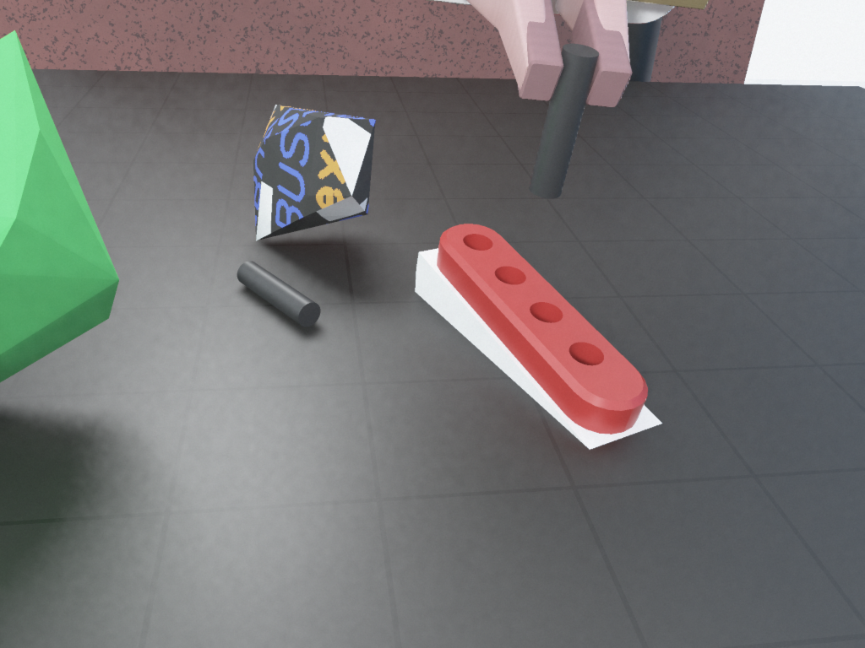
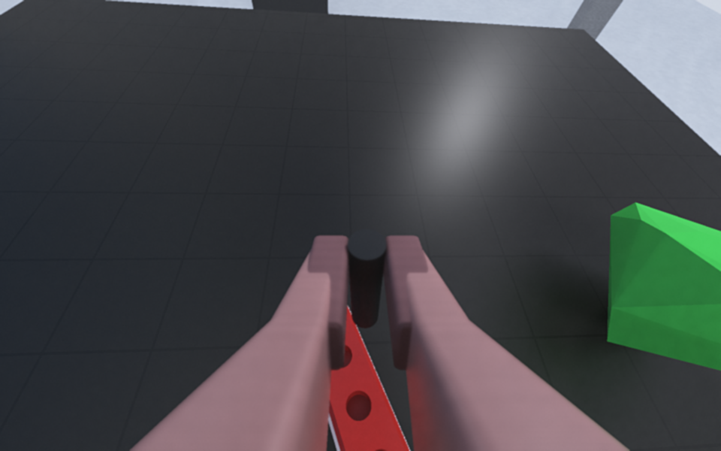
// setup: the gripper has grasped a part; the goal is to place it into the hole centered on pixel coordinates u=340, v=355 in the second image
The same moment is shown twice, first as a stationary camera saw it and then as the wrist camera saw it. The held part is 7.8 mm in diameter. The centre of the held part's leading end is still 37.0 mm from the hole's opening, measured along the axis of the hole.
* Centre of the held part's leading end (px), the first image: [545, 190]
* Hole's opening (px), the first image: [546, 312]
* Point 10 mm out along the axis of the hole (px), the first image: [555, 282]
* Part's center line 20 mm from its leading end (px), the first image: [565, 111]
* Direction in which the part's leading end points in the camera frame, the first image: [-0.13, 0.78, 0.61]
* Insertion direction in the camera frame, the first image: [-0.13, 0.78, 0.61]
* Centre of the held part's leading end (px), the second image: [364, 315]
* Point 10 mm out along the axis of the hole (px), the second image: [339, 347]
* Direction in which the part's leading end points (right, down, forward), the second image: [0.00, 0.67, 0.75]
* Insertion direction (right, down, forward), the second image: [0.00, 0.67, 0.75]
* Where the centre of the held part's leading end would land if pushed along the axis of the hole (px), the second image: [363, 354]
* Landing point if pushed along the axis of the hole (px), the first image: [513, 311]
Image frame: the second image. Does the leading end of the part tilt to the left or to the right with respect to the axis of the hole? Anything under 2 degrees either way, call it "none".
none
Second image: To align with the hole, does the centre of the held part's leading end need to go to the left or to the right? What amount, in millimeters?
Left, 9.1 mm
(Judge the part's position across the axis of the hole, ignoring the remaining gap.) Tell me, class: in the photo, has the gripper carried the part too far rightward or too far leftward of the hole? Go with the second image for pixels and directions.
It has carried it too far rightward.
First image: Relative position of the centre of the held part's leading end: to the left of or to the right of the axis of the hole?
Left
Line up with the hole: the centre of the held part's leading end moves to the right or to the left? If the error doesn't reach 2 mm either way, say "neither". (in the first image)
Right
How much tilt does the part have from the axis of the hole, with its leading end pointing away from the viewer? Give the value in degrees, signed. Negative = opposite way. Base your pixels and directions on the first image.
0
